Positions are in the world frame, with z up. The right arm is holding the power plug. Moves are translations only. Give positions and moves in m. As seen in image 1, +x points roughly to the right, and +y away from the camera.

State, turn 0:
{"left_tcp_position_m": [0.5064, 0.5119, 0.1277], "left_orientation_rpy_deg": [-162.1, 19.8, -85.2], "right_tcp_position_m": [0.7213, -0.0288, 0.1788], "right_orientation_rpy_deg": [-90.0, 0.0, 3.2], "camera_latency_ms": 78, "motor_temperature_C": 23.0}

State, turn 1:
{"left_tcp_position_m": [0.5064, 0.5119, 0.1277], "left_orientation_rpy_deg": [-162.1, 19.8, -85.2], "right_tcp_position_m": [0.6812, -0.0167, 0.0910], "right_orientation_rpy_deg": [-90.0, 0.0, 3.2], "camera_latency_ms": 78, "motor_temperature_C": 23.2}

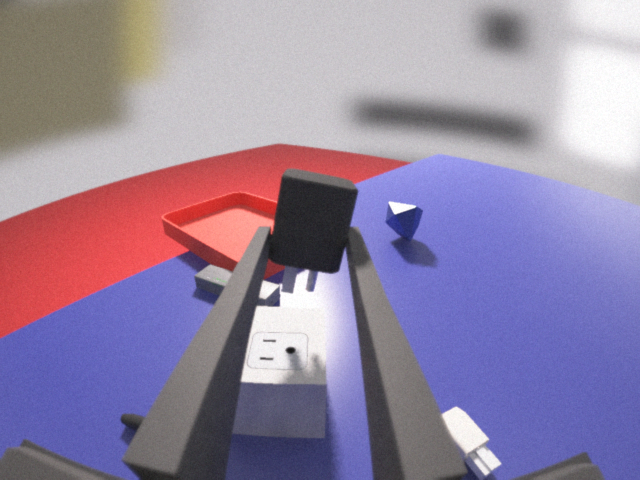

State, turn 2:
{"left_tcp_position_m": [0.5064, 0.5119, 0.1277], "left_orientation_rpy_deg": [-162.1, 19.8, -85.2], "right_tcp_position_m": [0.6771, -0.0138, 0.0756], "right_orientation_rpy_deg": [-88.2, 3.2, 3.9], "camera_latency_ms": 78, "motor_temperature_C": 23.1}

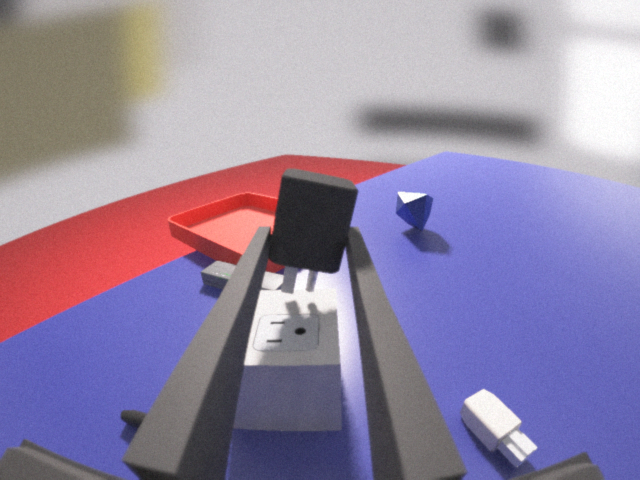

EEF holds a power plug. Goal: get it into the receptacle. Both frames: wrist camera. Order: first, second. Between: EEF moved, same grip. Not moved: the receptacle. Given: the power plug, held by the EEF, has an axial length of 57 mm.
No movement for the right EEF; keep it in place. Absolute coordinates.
[0.6771, -0.0138, 0.0756]
